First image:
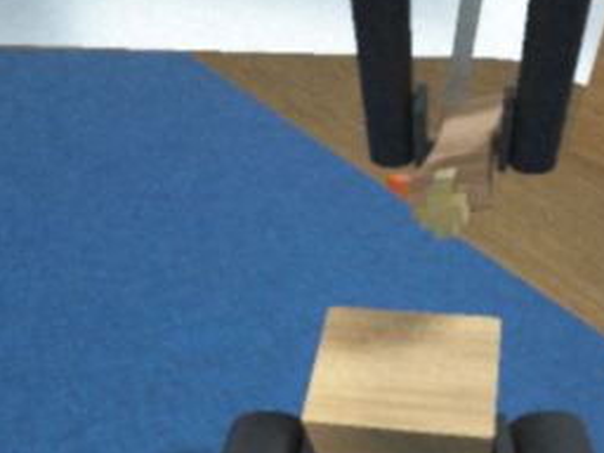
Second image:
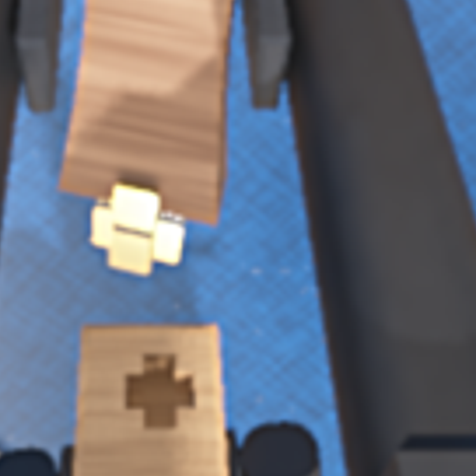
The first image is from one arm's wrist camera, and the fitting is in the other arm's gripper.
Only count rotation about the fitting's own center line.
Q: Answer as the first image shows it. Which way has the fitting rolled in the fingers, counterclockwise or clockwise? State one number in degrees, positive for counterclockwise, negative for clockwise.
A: 13
